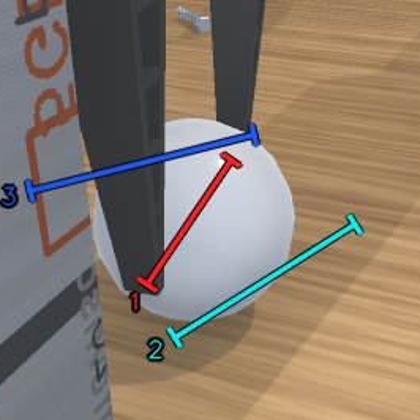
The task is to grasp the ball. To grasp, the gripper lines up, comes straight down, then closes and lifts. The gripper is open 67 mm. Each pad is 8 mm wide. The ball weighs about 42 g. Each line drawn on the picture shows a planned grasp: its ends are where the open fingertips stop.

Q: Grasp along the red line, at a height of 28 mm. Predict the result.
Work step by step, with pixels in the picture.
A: Open fingertips: [147, 284] and [231, 160]
Way in: clear.
The fingers overlap it by 23 mm from their tips.
Width at the pads: 50 mm
Once gripped, the pads press on it about 10° from head-on.
Weight: about 42 g
Center of mass: [194, 220], 1 mm horizontally from the middle of where it's gripped
The pads can hold that.
Answer: It's held firmly, and lifts cleanly.
